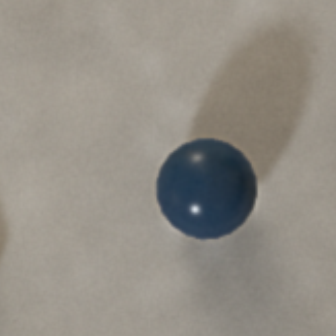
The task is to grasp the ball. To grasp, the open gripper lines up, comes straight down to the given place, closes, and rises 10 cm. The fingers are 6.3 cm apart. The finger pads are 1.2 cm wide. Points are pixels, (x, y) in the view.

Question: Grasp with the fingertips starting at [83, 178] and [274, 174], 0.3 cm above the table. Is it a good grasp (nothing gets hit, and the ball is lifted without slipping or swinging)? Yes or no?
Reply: Yes
